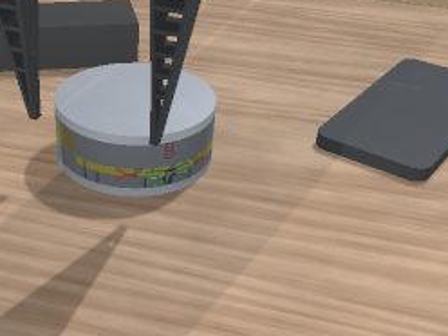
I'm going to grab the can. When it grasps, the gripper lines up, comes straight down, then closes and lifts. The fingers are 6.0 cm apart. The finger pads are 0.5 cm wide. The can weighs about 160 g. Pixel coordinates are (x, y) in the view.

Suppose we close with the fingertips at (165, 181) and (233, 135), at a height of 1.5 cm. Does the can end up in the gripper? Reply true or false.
false
